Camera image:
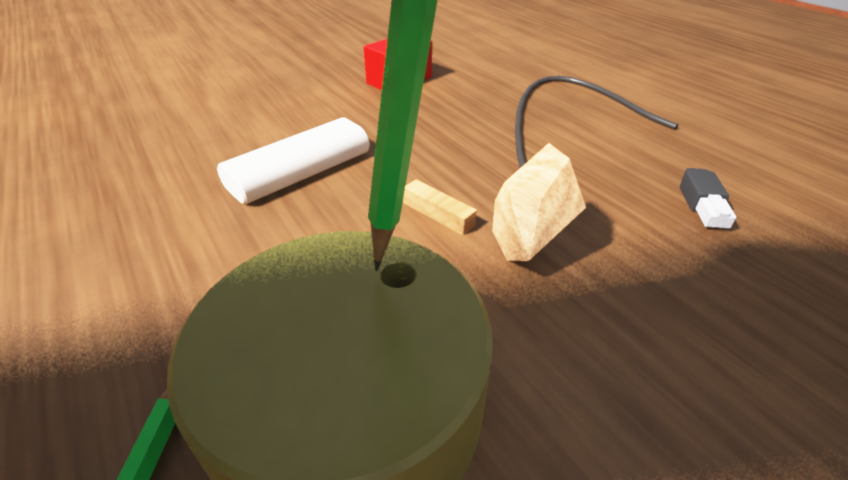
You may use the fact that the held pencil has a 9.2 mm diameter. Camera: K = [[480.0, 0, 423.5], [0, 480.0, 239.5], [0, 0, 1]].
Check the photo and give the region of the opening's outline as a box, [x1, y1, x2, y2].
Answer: [380, 262, 415, 287]
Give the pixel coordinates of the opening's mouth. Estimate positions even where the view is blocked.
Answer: (397, 274)
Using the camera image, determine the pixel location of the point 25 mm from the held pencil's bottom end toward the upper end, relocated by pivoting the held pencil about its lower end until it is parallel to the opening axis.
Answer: (371, 206)
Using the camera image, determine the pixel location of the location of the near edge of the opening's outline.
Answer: (399, 287)
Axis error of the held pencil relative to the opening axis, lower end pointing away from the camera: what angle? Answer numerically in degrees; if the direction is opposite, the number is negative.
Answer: 5
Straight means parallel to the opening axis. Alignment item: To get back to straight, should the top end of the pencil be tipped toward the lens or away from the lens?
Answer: The top end should be tipped 5° away from the lens.
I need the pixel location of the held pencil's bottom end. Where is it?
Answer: (376, 269)
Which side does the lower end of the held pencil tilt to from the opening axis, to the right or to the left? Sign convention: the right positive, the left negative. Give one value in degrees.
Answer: -9
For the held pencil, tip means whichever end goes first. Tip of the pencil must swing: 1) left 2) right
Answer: 2
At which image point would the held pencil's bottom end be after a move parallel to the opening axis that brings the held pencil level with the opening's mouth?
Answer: (377, 276)
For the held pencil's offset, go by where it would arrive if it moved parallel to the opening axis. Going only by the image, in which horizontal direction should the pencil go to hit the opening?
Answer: Rightward
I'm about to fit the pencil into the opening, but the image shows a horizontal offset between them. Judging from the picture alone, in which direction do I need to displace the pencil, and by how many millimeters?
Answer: Right, 6.8 mm.
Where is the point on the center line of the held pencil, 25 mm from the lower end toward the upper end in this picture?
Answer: (384, 211)
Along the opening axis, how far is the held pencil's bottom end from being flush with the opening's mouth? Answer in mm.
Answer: 3.0 mm
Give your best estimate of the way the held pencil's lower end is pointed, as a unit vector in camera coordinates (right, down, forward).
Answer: [-0.16, 0.70, 0.69]
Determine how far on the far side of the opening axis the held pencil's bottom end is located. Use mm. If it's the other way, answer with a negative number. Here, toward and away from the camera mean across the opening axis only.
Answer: -0.4
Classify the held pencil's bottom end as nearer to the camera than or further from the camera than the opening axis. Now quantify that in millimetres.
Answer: 0.4 mm nearer
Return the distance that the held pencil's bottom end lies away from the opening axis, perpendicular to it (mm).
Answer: 6.8
